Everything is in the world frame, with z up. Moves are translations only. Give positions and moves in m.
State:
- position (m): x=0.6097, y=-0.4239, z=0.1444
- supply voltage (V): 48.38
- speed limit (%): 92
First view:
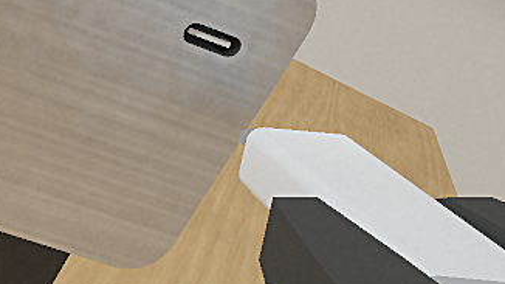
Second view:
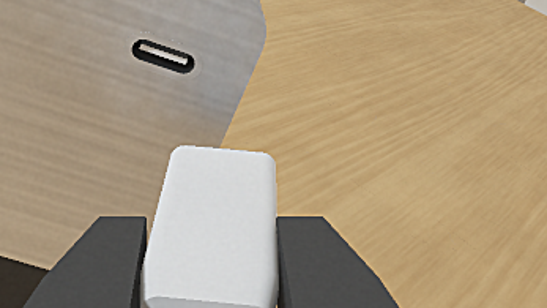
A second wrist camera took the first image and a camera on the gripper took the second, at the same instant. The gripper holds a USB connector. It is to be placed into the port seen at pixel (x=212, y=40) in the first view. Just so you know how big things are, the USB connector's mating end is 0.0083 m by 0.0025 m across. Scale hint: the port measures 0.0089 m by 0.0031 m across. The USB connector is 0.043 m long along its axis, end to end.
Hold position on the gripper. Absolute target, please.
x=0.6097, y=-0.4239, z=0.1444
